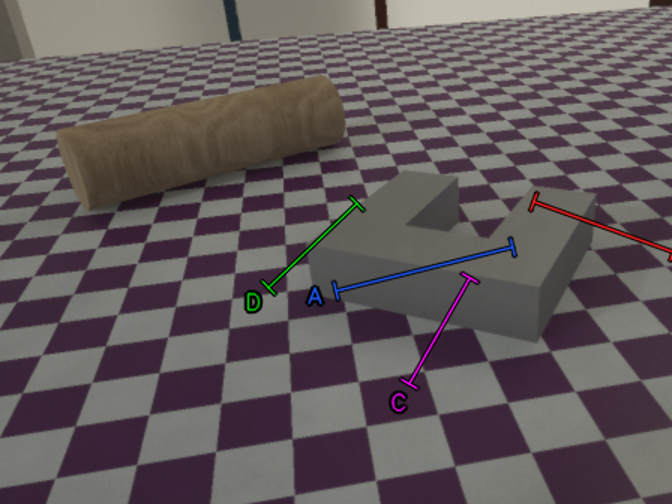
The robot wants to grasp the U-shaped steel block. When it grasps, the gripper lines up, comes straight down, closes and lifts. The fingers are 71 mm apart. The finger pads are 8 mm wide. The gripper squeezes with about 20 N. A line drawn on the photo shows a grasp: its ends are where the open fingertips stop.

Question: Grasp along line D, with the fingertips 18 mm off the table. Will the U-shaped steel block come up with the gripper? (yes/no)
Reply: no
